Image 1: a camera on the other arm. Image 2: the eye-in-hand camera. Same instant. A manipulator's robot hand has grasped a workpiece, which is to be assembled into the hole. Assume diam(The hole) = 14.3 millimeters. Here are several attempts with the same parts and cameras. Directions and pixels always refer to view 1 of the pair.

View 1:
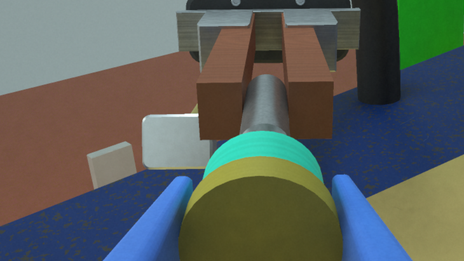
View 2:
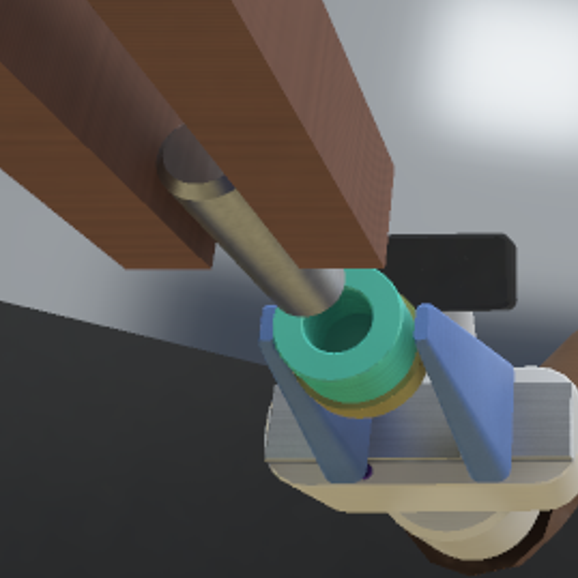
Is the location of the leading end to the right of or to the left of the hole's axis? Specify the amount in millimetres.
0 mm
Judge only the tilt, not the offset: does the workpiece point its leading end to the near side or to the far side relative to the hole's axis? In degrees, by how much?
0°
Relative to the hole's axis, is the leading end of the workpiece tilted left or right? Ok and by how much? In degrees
0°
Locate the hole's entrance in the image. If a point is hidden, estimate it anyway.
[263, 185]
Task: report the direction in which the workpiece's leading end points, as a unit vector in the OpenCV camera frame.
[0.00, 0.33, -0.94]

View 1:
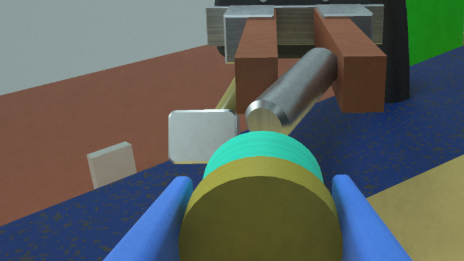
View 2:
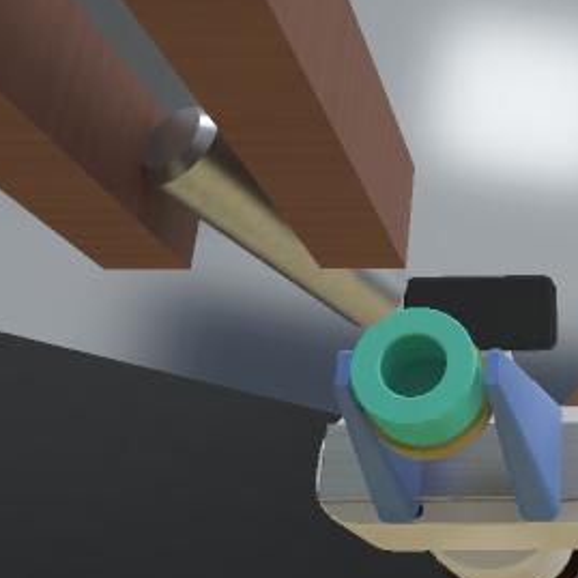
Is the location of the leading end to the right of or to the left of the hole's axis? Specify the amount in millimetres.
0 mm
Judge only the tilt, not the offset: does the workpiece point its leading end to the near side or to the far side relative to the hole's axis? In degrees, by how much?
9° to the far side
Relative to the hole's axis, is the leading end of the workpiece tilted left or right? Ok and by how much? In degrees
24° left
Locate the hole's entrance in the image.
[263, 185]
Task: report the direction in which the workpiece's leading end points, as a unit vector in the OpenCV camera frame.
[-0.42, 0.41, -0.81]

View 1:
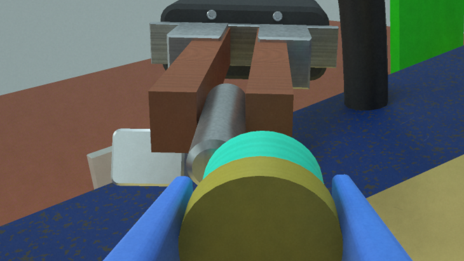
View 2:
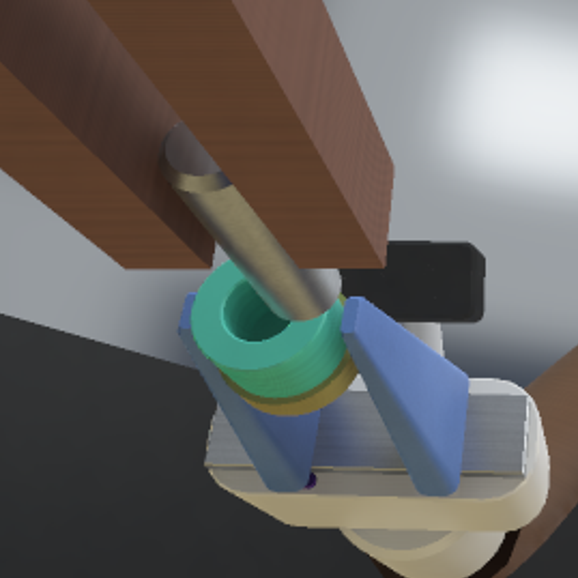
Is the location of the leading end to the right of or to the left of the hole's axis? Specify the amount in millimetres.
12 mm left
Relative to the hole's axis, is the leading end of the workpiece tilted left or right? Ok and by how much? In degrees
1° right
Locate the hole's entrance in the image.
[263, 185]
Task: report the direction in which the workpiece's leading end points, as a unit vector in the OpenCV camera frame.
[0.02, 0.33, -0.94]
